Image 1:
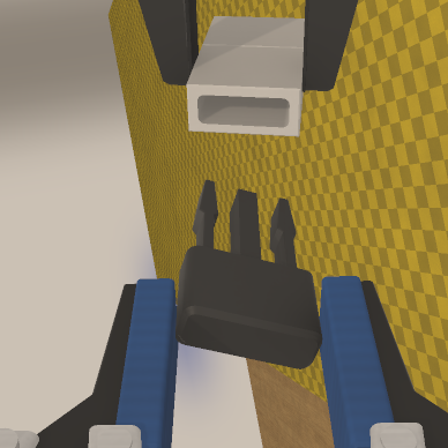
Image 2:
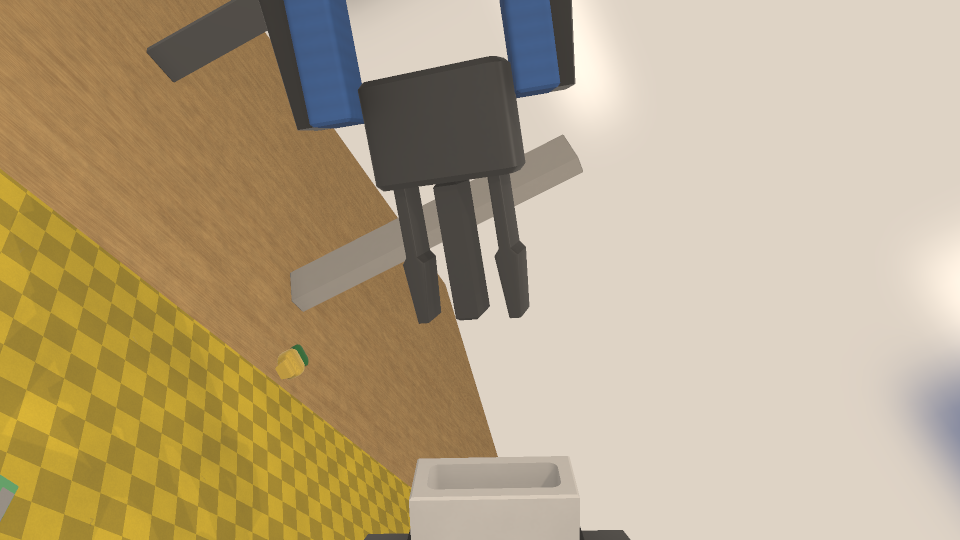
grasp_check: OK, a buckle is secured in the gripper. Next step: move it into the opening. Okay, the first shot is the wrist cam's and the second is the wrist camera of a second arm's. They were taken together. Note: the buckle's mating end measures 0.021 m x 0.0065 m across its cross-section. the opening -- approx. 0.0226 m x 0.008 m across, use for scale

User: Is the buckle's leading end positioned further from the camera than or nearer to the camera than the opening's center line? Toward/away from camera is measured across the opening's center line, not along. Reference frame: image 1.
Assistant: further

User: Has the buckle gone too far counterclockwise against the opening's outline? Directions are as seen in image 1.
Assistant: No

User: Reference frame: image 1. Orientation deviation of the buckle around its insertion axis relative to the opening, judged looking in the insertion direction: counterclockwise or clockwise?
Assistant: clockwise

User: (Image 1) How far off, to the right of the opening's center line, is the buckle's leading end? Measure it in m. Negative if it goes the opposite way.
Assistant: 0.0044

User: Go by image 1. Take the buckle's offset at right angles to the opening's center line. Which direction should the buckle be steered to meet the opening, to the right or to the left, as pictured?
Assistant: It should be steered to the left.

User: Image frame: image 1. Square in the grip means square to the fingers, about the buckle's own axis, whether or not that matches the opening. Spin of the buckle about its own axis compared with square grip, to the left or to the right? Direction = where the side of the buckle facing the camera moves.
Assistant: right

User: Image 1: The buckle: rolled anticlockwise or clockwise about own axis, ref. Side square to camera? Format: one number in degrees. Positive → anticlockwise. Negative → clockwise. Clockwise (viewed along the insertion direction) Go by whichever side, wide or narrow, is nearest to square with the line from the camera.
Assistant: -19

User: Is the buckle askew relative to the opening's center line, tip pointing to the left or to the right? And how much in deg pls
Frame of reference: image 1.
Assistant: left, 8°

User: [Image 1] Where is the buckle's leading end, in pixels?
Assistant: (243, 201)

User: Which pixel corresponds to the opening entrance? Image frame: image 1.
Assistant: (243, 111)

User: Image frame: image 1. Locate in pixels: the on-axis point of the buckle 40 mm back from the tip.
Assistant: (248, 335)

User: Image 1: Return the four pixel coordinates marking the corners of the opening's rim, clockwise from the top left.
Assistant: (197, 94), (289, 98), (288, 127), (198, 123)

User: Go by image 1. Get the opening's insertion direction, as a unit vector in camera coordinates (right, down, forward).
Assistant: [0.15, -0.50, 0.85]

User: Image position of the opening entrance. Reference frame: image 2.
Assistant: (493, 475)

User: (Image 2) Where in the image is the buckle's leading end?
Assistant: (473, 315)

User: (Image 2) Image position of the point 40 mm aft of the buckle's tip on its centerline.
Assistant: (434, 81)

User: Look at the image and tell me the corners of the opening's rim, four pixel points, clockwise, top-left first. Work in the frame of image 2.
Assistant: (430, 464), (556, 462), (562, 487), (426, 489)

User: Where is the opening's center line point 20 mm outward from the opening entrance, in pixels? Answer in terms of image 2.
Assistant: (491, 365)

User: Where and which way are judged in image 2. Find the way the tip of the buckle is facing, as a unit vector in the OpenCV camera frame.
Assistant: [0.16, 0.97, 0.21]

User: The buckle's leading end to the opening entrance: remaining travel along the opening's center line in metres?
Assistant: 0.0263 m

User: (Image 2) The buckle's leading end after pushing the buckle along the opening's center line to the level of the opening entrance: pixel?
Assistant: (477, 451)

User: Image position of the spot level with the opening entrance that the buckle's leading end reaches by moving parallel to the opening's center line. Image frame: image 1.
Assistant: (254, 141)

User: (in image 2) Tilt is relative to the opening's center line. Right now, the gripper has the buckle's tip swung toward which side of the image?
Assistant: Right

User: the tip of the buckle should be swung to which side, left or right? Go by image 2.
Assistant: left

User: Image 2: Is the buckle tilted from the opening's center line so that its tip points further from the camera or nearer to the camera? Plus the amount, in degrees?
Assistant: nearer, 1°

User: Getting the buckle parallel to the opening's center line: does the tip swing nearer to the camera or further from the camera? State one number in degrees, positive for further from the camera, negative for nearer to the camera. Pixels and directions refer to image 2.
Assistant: 1
